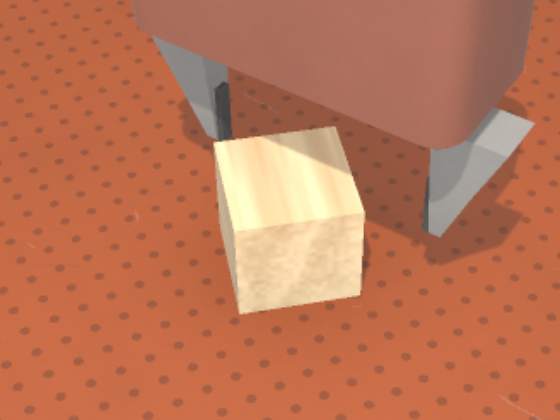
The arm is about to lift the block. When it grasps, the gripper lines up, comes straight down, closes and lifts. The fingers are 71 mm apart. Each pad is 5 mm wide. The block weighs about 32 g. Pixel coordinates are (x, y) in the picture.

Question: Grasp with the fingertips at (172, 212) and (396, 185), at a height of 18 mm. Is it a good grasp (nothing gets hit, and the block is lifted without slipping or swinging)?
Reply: Yes
